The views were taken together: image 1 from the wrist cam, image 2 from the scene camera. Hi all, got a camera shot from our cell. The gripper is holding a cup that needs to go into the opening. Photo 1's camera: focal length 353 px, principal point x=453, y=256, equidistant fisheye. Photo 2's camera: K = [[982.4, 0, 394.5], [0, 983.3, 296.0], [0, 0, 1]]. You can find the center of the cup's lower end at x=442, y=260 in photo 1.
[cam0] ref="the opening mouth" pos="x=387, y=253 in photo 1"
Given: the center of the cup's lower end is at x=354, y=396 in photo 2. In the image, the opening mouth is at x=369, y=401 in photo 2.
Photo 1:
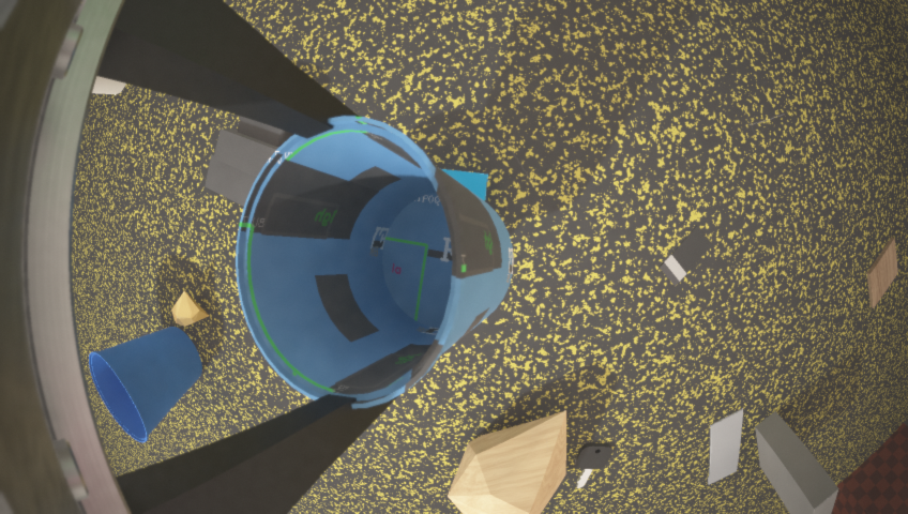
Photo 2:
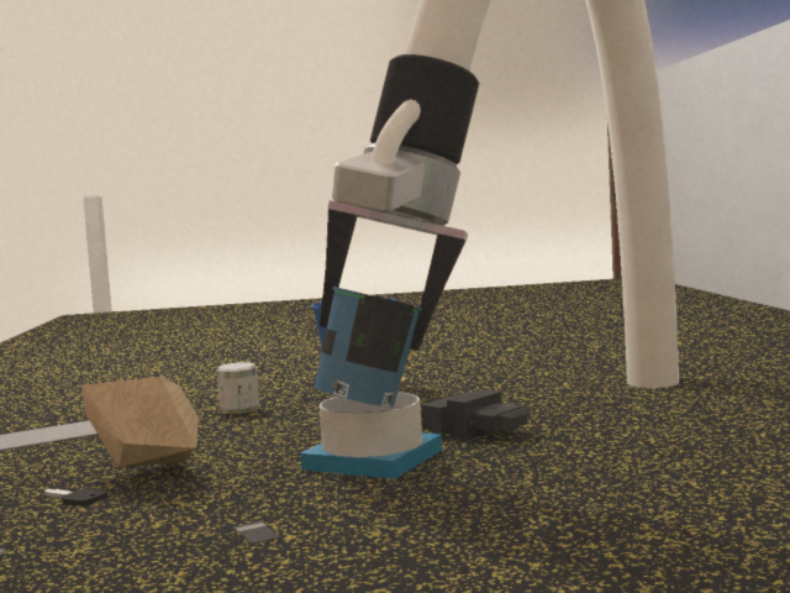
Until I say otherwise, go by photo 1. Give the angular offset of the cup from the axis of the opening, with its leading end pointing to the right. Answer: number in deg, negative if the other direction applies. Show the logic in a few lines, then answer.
Leading end at x=442, y=260
50 mm back along its center line: x=366, y=261
If it were straight, that would be at x=407, y=312
The difference has a component of 41.6 px to the left
At about 3.82 px/mm, that's 41.6 / 3.82 = 10.9 mm
Its tail end leans asin(10.9 / 50) = 13° that way, so its leading end points to the right
So: +13
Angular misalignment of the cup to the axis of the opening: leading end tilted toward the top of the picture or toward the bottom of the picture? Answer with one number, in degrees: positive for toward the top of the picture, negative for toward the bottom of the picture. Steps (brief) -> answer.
Leading end at x=442, y=260
50 mm back along its center line: x=366, y=261
If it were straight, that would be at x=407, y=312
The difference has a component of 44.4 px toward the top of the picture
At about 3.84 px/mm, that's 44.4 / 3.84 = 11.6 mm
Its tail end leans asin(11.6 / 50) = 13° that way, so its leading end points toward the bottom of the picture
So: -13
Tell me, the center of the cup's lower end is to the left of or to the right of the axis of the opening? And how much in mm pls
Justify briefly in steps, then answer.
Leading end at x=442, y=260, opening at x=387, y=253
Gap along the axis ≈ 8.7 mm
Pushed straight in, it lands at x=446, y=254
Its miss has a component of 59.3 px to the right
Scale that way ≈ 2.38 px/mm
Offset = 59.3 / 2.38 = 24.9 mm
So: 24.9 mm right
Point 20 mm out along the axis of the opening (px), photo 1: x=369, y=266
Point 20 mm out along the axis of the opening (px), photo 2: x=367, y=373
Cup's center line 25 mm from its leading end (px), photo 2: x=363, y=360
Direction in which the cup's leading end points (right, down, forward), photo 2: [-0.24, 0.97, -0.02]
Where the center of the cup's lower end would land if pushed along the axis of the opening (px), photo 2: x=355, y=409
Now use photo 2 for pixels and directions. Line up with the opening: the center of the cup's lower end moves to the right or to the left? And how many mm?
10.1 mm right
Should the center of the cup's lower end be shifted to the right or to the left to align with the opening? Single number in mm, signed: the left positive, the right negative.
-10.1
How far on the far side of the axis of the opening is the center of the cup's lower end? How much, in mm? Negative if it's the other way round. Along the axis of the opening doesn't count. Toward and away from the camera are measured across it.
-22.8
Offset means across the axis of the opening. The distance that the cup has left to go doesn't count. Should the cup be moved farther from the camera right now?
Yes
